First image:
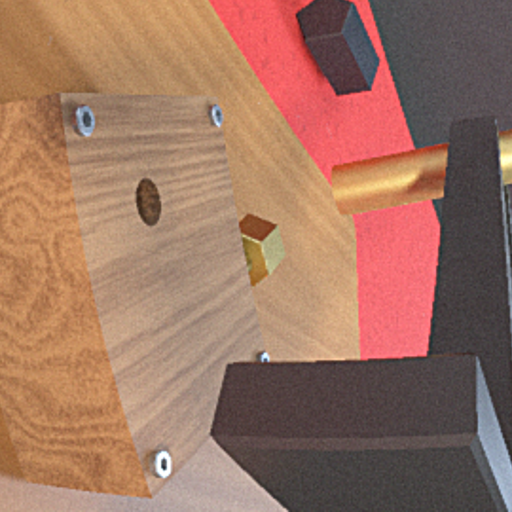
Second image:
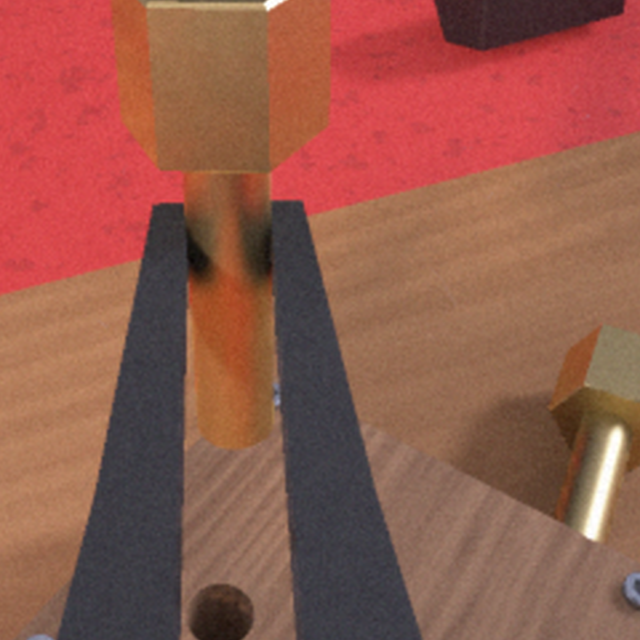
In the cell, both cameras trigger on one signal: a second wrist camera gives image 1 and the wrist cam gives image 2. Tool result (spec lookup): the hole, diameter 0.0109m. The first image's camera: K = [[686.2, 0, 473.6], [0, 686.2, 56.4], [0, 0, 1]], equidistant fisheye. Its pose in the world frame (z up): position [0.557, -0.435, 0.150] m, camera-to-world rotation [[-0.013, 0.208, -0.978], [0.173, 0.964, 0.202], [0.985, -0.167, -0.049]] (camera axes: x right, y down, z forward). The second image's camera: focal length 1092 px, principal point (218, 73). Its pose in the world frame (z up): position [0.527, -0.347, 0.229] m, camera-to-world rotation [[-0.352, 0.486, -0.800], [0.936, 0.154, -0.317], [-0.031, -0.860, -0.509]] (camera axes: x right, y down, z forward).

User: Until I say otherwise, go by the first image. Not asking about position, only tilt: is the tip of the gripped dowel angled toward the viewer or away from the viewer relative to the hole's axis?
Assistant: toward
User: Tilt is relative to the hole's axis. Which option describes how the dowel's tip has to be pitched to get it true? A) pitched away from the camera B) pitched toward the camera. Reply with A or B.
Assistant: A
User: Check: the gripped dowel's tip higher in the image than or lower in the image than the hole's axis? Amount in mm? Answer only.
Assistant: lower, 2.6 mm
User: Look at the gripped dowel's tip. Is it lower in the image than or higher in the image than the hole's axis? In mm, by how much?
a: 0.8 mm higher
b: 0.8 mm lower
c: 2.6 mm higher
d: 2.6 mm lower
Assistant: d
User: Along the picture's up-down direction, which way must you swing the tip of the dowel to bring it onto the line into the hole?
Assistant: Upward
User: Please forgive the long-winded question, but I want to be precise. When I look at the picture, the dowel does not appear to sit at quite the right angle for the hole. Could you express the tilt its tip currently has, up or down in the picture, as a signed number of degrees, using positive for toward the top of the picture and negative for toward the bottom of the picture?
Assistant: -3°
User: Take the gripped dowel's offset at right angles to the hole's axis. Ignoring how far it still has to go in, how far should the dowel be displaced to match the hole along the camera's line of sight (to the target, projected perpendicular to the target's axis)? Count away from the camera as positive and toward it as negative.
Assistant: -2.3 mm
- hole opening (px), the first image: (148, 201)
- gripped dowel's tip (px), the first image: (338, 190)
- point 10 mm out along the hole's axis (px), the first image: (186, 197)
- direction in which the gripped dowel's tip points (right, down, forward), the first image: [-0.98, 0.21, 0.00]
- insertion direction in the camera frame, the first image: [-0.98, 0.17, 0.05]
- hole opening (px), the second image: (220, 614)
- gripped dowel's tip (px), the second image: (235, 420)
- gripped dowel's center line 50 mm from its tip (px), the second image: (223, 102)
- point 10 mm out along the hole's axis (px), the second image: (218, 575)
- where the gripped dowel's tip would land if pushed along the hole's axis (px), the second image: (241, 614)
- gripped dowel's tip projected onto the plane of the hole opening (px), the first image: (155, 212)
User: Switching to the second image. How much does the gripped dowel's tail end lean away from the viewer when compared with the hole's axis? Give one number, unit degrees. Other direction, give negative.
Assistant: 4
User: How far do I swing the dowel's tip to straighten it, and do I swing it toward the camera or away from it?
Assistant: 4°, away from the camera
